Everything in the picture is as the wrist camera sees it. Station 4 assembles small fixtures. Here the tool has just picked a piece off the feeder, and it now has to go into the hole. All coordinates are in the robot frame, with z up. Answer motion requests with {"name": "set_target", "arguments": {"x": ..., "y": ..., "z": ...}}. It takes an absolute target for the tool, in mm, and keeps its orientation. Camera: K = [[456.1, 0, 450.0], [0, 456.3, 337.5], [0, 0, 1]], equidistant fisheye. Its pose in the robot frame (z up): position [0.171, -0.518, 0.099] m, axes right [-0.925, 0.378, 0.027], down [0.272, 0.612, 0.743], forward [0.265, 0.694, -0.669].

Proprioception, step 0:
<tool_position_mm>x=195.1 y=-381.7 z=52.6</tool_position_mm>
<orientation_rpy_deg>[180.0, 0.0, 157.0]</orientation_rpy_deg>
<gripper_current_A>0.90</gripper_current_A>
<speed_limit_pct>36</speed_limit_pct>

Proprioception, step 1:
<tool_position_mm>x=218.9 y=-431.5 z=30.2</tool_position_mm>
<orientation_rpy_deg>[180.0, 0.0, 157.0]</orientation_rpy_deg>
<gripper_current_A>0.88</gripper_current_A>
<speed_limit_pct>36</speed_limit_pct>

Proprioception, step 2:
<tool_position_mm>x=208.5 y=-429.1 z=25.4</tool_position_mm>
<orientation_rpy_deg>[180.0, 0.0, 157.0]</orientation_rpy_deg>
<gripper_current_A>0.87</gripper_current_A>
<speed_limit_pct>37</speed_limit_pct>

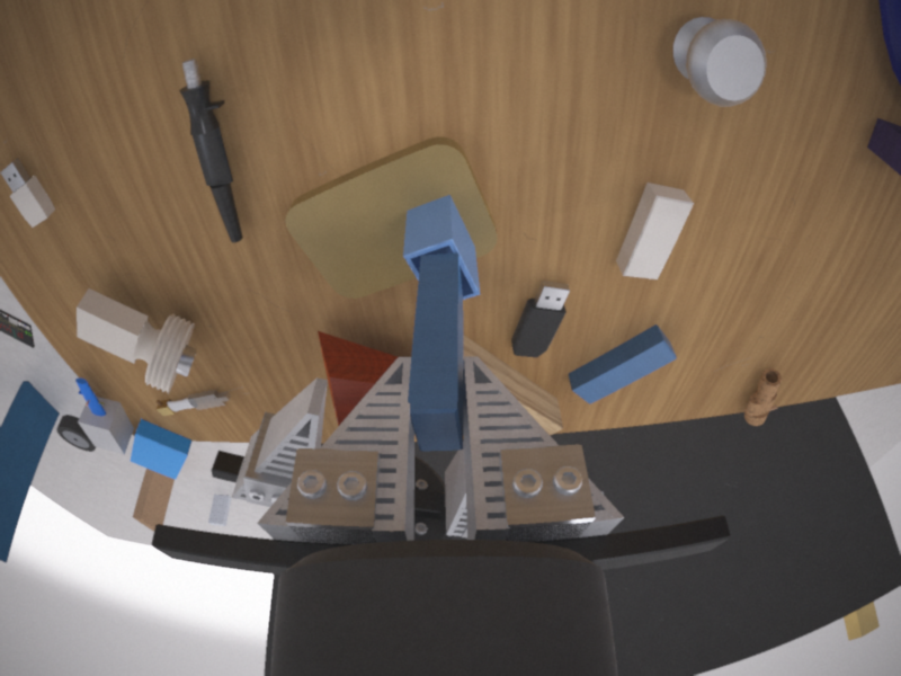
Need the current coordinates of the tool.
x=208.5 y=-429.1 z=25.4
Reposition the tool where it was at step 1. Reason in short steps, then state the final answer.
Now at x=208.5 y=-429.1 z=25.4
Move by x=10.4 y=-2.4 z=4.8
x: 208.5 + 10.4 = 218.9
y: -429.1 - 2.4 = -431.5
z: 25.4 + 4.8 = 30.2
Answer: {"name": "set_target", "arguments": {"x": 218.9, "y": -431.5, "z": 30.2}}
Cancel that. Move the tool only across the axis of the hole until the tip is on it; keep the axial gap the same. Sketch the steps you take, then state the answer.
Now at x=208.5 y=-429.1 z=25.4
Move by x=0.0 y=0.2 z=0.0
x: 208.5 + 0.0 = 208.5
y: -429.1 + 0.2 = -428.9
z: 25.4 + 0.0 = 25.4
Answer: {"name": "set_target", "arguments": {"x": 208.5, "y": -428.9, "z": 25.4}}
